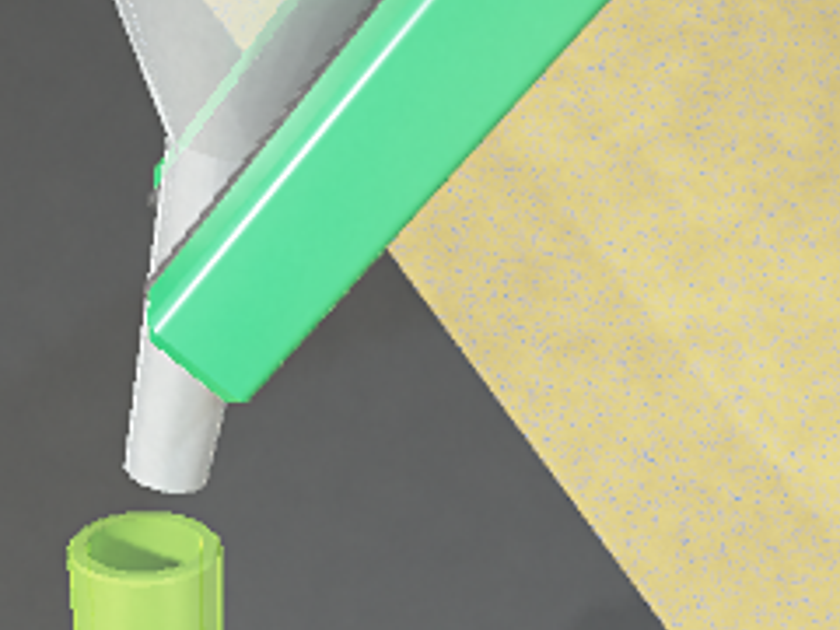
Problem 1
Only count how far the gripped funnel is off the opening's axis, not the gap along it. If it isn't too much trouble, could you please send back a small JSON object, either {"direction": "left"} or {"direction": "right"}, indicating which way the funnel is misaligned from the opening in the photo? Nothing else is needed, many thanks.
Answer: {"direction": "right"}
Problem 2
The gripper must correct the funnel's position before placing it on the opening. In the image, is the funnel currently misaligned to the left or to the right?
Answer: To the right
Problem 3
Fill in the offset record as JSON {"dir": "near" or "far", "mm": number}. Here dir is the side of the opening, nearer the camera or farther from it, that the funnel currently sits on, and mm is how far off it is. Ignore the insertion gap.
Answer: {"dir": "far", "mm": 5}
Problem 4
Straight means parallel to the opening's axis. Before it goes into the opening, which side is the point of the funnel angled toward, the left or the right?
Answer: It's angled toward the left.
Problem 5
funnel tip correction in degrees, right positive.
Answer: 12
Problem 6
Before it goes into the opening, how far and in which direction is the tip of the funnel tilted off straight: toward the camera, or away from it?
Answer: 2° away from the camera
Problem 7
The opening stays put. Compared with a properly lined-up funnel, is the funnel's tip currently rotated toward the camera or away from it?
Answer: The tip is rotated 2° away from the camera.
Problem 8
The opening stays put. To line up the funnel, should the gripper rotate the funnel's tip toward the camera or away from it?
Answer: Rotate the tip 2° toward the camera.
